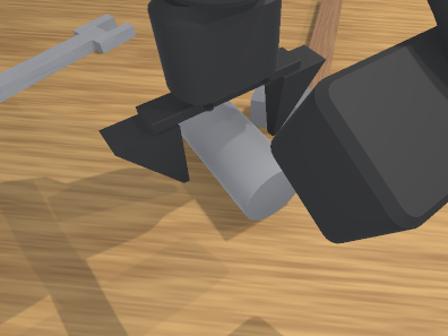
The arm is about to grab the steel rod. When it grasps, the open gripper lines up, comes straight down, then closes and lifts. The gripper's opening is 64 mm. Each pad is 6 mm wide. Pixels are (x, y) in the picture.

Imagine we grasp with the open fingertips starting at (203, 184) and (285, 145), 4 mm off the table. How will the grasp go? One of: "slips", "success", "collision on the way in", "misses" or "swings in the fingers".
success
